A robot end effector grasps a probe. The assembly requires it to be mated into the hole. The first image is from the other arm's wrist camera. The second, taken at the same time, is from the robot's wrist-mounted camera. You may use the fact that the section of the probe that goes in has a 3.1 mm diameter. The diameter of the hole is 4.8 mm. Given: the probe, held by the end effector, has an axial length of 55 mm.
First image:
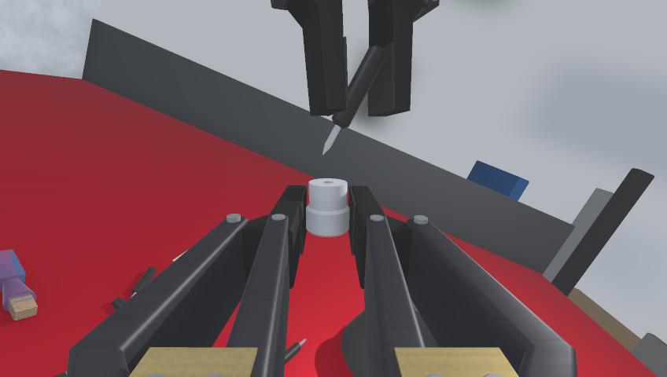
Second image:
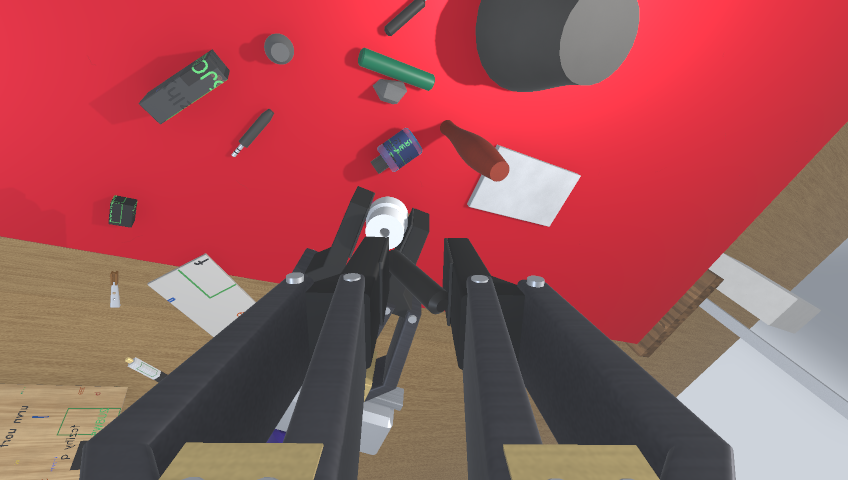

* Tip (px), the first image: (322, 154)
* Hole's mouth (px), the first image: (328, 182)
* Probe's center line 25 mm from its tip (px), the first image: (348, 106)
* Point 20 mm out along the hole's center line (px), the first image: (328, 139)
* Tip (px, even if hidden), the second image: (375, 244)
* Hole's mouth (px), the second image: (384, 232)
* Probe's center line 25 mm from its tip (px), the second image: (401, 267)
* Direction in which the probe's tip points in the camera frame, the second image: [-0.50, -0.37, 0.78]
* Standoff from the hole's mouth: 13.1 mm
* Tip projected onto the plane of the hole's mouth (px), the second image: (378, 232)
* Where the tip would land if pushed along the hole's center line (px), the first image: (322, 182)
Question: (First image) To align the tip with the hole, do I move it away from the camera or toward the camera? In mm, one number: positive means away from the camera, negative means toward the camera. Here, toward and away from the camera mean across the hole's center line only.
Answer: 1.1
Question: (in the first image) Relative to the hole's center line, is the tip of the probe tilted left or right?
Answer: Left
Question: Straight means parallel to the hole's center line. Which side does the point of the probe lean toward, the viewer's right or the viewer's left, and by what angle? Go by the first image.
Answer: The viewer's left, 27.7°
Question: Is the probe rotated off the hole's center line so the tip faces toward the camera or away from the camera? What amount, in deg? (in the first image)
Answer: 11.2 degrees toward
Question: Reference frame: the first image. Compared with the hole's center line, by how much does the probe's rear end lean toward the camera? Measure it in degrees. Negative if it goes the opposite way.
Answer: -11.2
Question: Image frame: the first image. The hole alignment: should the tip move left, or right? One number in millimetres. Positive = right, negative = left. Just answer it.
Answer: 2.6
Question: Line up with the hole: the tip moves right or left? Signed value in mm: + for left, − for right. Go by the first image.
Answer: -2.6
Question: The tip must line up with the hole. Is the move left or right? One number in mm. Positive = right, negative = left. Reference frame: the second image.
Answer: 2.7
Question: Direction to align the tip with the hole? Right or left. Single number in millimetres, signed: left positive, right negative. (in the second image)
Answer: -2.7
